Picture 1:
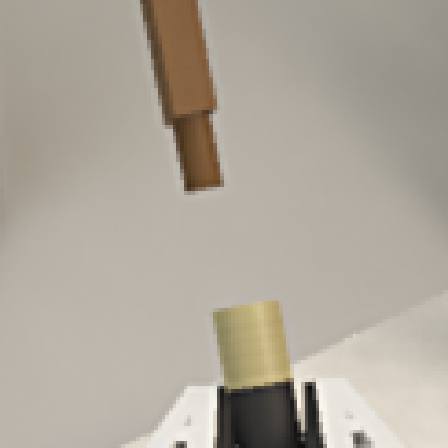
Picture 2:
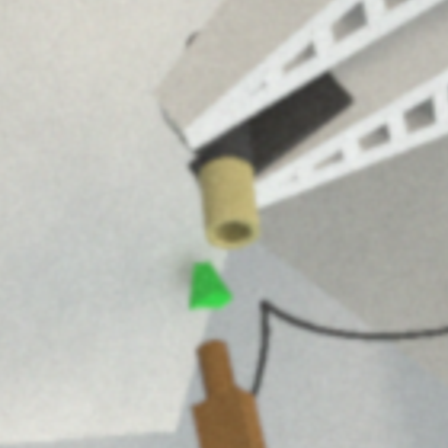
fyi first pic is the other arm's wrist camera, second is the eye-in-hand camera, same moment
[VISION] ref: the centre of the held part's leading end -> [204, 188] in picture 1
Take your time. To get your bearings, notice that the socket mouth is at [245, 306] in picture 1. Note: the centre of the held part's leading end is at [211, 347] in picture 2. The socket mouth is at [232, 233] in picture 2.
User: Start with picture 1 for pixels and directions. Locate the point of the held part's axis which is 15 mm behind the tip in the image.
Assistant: [184, 86]
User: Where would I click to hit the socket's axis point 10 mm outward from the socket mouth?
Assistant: [233, 237]
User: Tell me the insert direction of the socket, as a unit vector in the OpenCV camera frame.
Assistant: [0.17, 0.98, 0.06]
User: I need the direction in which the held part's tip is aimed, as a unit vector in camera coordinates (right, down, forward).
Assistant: [0.18, 0.97, 0.16]
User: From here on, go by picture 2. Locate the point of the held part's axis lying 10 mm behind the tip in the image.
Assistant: [222, 398]
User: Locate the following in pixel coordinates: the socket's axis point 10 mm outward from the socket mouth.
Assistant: [238, 285]
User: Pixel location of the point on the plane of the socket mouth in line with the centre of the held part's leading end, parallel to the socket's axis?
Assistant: [201, 251]
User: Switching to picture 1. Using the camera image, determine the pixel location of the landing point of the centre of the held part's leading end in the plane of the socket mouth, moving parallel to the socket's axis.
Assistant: [226, 313]
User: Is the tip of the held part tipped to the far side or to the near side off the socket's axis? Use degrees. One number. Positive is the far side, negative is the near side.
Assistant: +6
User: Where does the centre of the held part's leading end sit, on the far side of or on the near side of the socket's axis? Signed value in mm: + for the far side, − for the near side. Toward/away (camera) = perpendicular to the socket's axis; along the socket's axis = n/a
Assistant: +7.0
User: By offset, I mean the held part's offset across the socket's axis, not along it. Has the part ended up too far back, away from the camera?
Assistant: Yes
